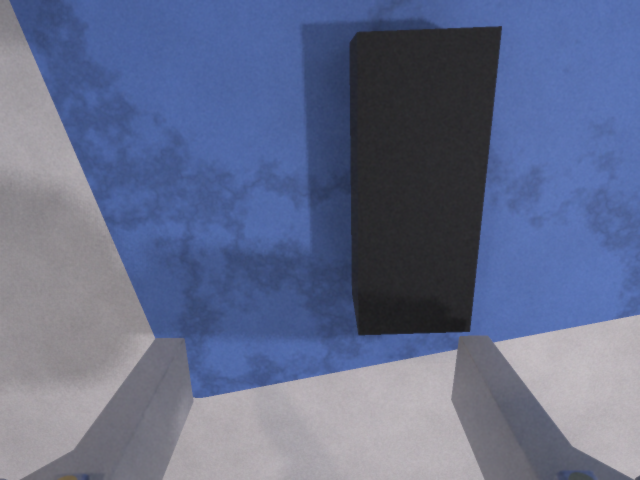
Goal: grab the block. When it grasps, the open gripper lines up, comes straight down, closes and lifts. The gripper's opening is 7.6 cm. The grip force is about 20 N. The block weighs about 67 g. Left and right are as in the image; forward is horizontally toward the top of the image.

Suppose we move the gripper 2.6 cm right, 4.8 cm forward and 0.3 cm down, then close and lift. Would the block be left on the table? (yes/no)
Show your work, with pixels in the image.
Open fingertips: (274, 206) and (574, 204)
Their height above the table: 3.2 cm
Way in: clear.
Between the pads: nothing. They close 0.5 cm short of it.
Answer: yes
